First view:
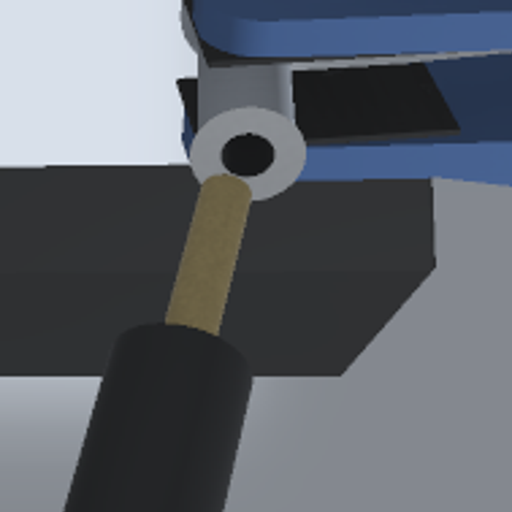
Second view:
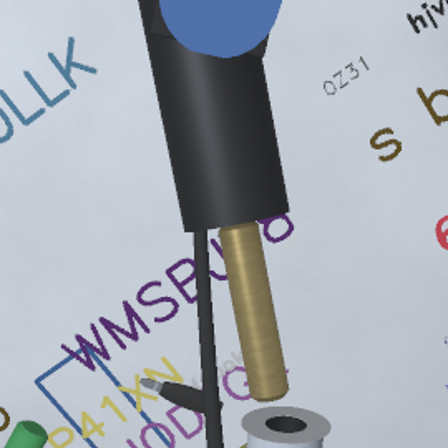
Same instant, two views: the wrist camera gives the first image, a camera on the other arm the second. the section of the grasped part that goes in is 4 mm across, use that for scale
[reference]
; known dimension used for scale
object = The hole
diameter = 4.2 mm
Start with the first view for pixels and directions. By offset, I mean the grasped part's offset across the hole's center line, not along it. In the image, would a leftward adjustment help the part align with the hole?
No
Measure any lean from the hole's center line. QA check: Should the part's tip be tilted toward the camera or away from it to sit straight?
The tip should be tilted 11° away from the camera.
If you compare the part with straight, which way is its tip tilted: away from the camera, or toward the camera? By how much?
Toward the camera, 11 degrees
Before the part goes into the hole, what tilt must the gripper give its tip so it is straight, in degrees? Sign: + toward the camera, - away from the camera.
-11°
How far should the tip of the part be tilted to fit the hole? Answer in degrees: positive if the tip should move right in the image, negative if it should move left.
-12°
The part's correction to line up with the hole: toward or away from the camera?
Toward
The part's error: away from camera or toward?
Away from the camera.
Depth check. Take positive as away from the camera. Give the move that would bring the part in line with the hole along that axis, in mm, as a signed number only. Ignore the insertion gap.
-1.3
